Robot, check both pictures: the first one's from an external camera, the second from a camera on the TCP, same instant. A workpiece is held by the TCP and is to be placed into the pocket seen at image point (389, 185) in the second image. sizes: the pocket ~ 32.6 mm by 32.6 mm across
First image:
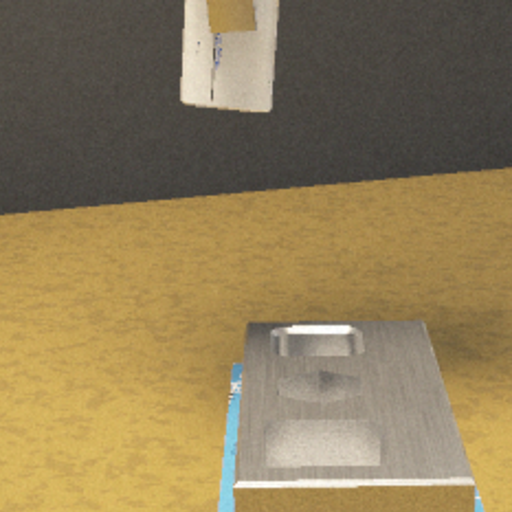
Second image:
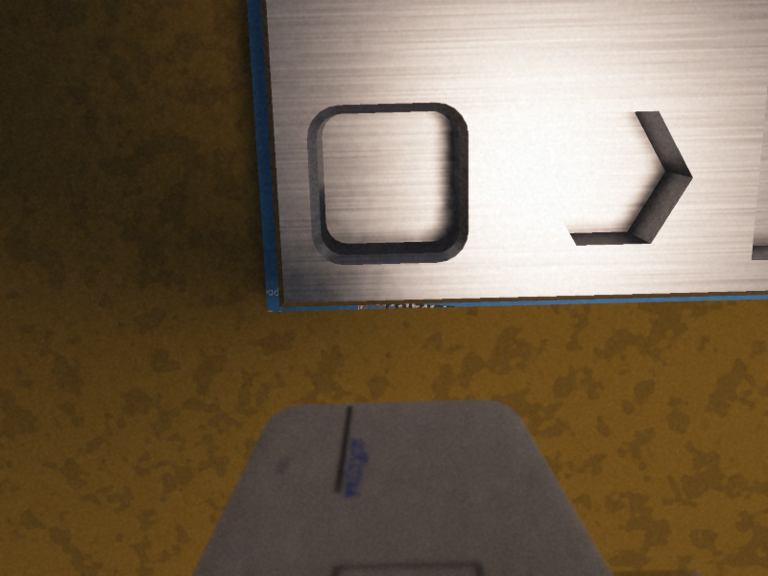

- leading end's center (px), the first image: (226, 102)
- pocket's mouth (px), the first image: (316, 340)
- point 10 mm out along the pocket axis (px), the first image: (316, 316)
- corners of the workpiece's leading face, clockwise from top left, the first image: (187, 91), (268, 99), (268, 113), (182, 104)
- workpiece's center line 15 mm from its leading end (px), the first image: (229, 58)
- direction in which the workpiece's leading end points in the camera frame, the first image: [-0.10, 0.89, 0.45]
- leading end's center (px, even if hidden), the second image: (395, 526)
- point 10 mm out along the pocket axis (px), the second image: (389, 190)
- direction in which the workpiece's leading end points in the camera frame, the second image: [0.00, -0.14, 0.99]
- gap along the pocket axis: 89.8 mm
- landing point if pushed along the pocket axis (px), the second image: (390, 319)
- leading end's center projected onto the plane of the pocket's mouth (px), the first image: (235, 341)
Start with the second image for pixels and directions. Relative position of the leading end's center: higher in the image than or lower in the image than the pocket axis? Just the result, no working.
lower
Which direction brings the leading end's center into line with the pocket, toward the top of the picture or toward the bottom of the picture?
up
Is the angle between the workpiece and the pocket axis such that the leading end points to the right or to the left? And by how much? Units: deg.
0°
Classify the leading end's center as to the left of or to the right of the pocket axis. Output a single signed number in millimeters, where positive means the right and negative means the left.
0.4
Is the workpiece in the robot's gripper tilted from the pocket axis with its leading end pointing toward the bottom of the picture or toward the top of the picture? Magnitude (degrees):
6° down
